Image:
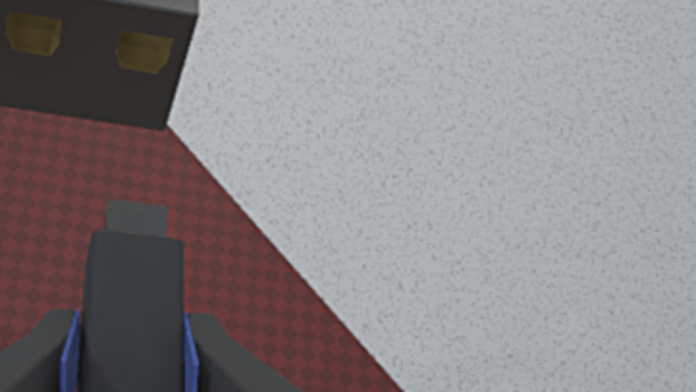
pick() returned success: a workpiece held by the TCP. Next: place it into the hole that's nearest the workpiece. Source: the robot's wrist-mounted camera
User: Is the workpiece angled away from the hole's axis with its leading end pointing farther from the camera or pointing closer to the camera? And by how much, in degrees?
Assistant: 4° closer
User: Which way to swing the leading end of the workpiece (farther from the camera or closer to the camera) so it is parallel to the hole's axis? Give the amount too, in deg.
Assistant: 4° farther
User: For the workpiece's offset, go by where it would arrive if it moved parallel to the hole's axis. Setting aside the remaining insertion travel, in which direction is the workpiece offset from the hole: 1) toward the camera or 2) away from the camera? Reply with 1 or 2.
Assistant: 2
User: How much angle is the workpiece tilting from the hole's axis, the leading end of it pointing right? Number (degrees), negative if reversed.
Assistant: 0
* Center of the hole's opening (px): (142, 53)
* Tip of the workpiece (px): (134, 216)
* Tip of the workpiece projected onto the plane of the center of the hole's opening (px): (138, 70)
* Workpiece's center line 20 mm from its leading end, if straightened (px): (132, 289)
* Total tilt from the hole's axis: 4°
